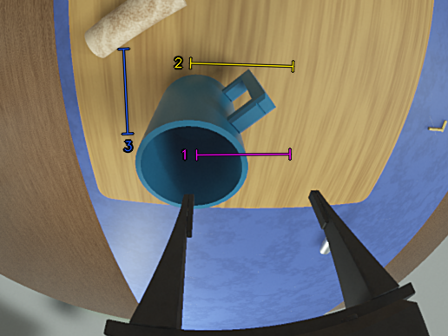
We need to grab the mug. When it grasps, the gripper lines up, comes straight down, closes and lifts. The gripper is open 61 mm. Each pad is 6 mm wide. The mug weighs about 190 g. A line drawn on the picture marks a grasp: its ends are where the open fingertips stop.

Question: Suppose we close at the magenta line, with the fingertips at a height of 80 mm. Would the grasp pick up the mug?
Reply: Yes
